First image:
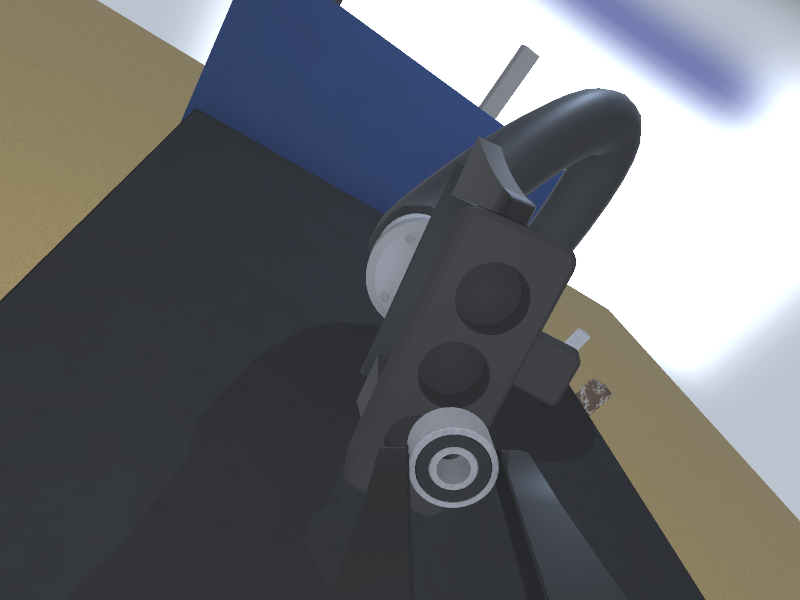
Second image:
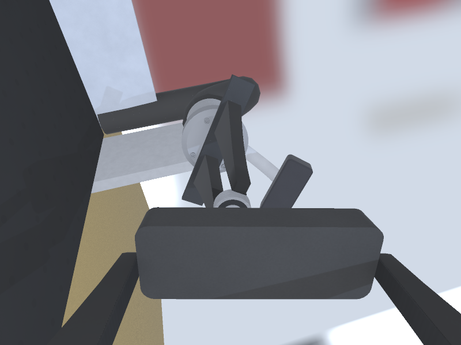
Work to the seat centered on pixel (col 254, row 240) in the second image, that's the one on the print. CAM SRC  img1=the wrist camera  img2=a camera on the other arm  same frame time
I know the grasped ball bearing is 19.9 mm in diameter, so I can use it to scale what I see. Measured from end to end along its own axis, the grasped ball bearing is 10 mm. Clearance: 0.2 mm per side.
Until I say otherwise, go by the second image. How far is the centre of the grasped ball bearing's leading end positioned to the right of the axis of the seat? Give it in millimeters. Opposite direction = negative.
-8.5
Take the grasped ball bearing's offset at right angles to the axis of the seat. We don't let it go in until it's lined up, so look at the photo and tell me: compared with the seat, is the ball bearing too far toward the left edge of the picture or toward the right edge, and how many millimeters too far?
Toward the left edge, 8.5 mm
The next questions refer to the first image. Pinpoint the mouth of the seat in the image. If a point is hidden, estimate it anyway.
(453, 375)
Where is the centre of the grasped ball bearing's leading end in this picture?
(449, 445)
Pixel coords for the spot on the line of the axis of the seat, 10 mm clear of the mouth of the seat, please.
(458, 391)
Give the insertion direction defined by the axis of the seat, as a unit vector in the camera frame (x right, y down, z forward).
[0.01, -0.24, 0.97]
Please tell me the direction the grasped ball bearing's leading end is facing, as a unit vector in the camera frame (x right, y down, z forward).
[0.02, -0.24, 0.97]
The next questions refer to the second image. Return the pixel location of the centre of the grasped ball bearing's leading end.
(232, 214)
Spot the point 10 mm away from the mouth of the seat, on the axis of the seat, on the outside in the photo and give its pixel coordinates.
(252, 228)
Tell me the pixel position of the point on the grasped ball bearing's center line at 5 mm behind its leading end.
(232, 209)
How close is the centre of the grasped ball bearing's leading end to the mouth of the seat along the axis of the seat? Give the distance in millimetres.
23.2 mm
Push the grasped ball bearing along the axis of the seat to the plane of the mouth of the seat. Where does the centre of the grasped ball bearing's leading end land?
(234, 241)
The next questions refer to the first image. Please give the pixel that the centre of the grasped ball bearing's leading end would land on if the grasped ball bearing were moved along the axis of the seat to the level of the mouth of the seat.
(440, 401)
